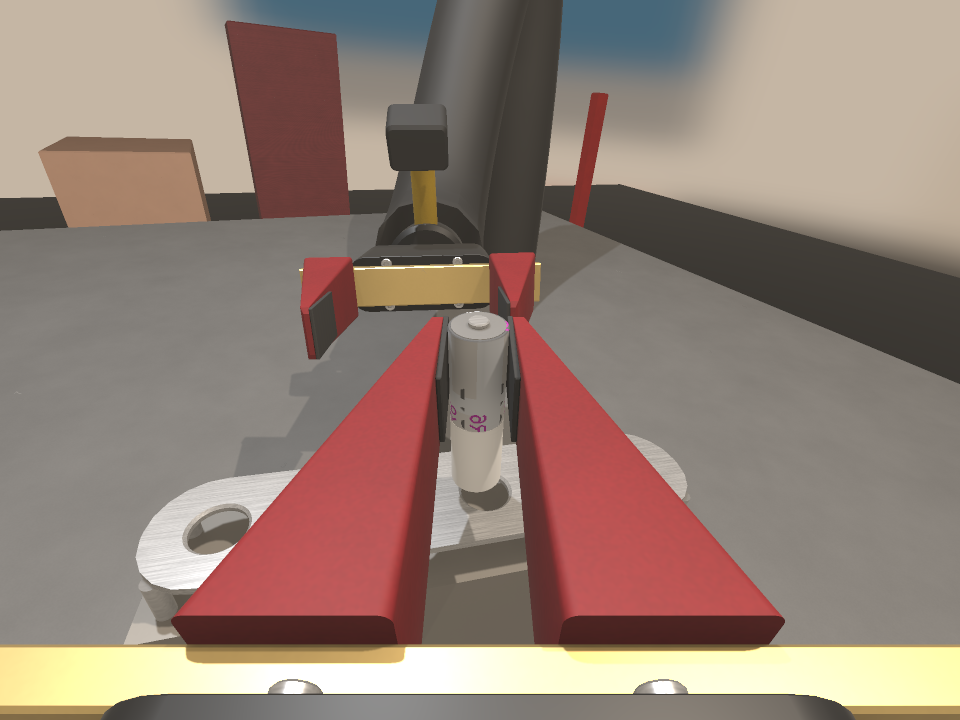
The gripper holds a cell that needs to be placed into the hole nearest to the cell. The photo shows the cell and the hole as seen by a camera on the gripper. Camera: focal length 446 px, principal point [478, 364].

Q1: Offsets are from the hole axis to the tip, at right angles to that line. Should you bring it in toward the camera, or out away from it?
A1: Out away from it
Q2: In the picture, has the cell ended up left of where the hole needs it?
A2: Yes
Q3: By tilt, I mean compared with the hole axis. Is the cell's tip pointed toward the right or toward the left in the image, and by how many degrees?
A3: Toward the right, 3°
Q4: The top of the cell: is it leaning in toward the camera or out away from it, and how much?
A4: In toward the camera, 3 degrees
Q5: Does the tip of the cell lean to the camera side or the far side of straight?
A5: It leans to the far side, by 3°.
